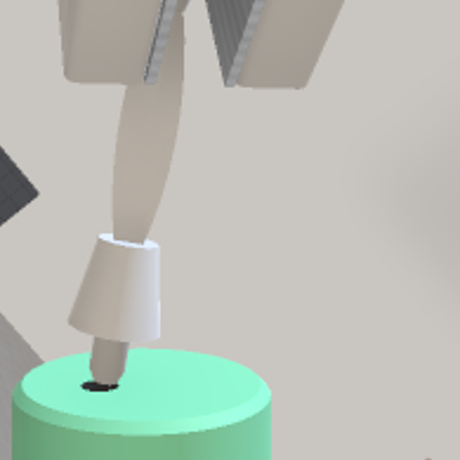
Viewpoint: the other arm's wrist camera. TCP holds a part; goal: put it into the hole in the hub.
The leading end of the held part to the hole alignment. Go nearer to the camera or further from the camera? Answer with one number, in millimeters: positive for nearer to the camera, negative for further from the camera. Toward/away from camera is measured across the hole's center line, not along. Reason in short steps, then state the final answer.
Leading end at [104, 380], hole at [99, 385]
Gap along the axis ≈ 0.9 mm
Pushed straight in, it lands at [104, 388]
Its miss has a component of 2.5 px nearer to the camera
Scale that way ≈ 2.68 px/mm
Offset = 2.5 / 2.68 = 0.9 mm
=> -0.9

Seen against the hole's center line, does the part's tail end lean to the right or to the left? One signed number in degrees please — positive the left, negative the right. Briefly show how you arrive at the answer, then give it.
Leading end at [104, 380]
30 mm back along its center line: [148, 121]
If it were straight, that would be at [104, 117]
The difference has a component of 44.0 px to the right
At about 8.88 px/mm, that's 44.0 / 8.88 = 5.0 mm
Its tail end leans asin(5.0 / 30) = 10° that way, so its leading end points to the left
=> -10

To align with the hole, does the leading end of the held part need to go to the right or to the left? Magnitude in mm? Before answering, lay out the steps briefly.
Leading end at [104, 380], hole at [99, 385]
Gap along the axis ≈ 0.9 mm
Pushed straight in, it lands at [104, 388]
Its miss has a component of 5.1 px to the right
Scale that way ≈ 8.75 px/mm
Offset = 5.1 / 8.75 = 0.6 mm
=> Left, 0.6 mm
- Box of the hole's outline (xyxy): [80, 380, 118, 391]
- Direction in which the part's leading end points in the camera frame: [-0.17, 0.98, 0.06]
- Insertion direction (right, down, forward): [0.00, 1.00, 0.03]
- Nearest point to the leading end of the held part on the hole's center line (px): [99, 378]
